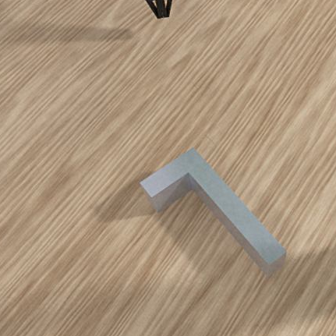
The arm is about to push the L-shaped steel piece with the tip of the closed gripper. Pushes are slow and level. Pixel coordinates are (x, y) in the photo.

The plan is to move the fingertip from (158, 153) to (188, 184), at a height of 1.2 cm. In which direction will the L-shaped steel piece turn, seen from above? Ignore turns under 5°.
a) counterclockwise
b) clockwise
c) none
c
